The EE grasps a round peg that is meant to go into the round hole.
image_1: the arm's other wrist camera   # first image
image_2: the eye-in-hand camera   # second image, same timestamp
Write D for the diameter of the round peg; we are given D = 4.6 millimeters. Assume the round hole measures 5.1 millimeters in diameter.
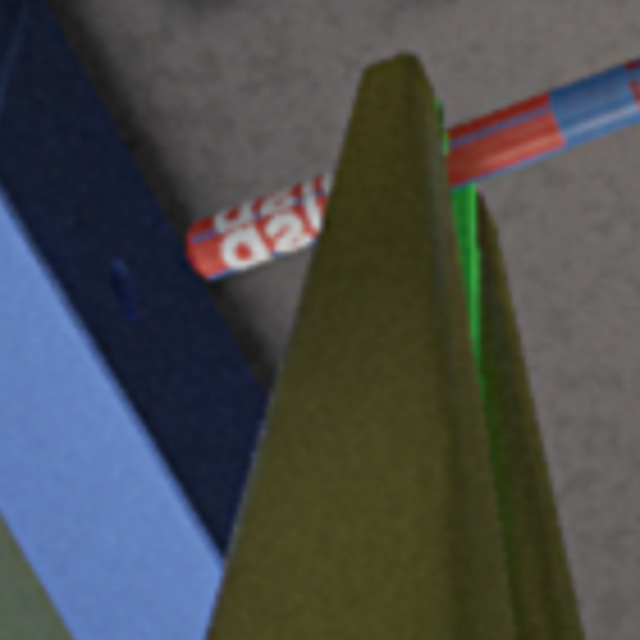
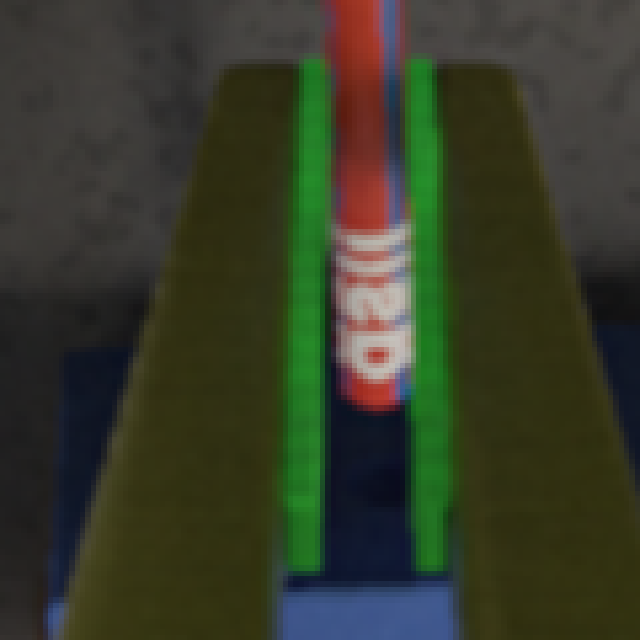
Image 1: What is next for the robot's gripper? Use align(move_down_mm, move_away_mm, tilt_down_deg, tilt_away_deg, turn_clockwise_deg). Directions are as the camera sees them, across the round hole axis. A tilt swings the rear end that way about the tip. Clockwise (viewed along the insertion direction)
align(0.8, -0.4, 1, 2, 0)
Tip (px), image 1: (196, 253)
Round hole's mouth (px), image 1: (123, 288)
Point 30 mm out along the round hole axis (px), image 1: (473, 166)
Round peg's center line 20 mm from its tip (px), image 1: (425, 168)
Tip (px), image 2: (377, 390)
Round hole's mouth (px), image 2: (385, 481)
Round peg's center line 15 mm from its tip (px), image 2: (370, 191)
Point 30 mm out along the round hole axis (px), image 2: (386, 72)
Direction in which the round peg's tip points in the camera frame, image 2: [0.03, 0.92, 0.38]
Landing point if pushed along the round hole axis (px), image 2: (377, 473)
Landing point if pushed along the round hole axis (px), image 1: (122, 279)
